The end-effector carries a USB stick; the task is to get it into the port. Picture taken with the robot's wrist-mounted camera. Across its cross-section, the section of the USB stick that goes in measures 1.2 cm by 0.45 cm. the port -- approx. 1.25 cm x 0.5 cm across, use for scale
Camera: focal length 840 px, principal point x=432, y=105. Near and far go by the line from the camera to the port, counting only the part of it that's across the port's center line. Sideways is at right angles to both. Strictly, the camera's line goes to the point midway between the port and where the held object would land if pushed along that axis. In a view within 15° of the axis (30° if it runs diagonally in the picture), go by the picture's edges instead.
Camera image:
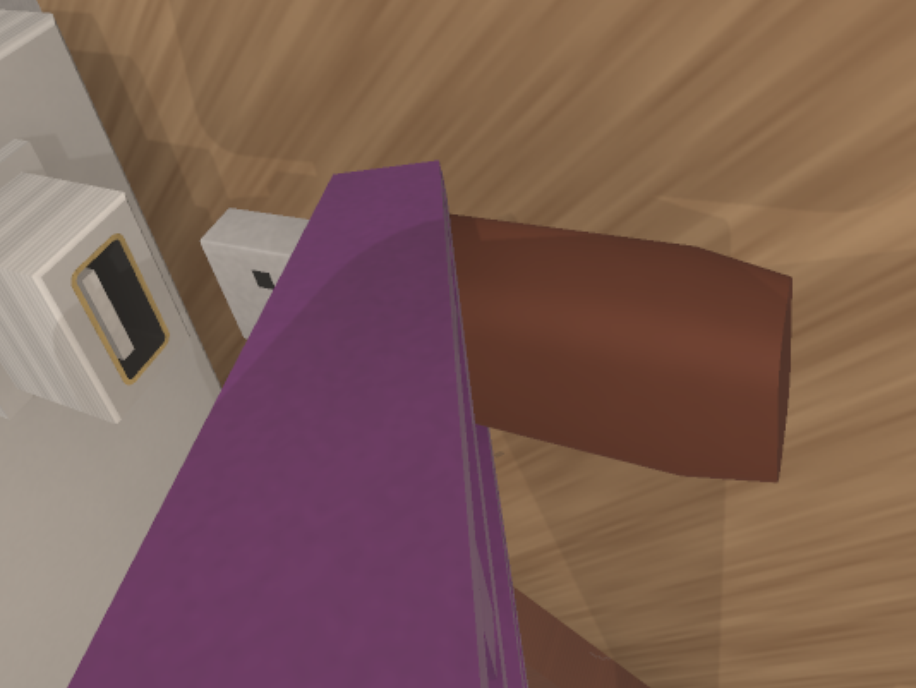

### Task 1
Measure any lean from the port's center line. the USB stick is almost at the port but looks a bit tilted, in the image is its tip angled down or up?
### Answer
its tip is angled down.

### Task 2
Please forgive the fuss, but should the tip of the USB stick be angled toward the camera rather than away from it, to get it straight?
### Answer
Yes

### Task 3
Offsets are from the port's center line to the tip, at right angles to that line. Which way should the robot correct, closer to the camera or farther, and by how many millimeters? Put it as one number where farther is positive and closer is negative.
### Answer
-5.1 mm

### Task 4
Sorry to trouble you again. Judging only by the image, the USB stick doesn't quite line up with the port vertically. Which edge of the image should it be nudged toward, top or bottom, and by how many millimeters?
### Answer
Bottom, 5.3 mm
